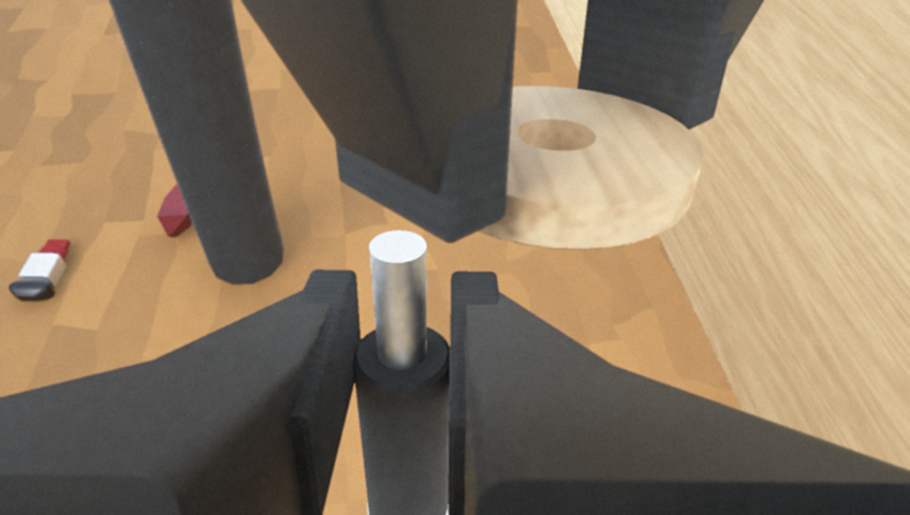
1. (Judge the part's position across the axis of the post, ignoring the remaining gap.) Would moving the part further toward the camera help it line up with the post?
No
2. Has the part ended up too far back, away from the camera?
No
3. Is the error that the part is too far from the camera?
No
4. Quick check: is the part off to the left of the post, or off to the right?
It's off to the right.
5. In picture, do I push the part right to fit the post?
No
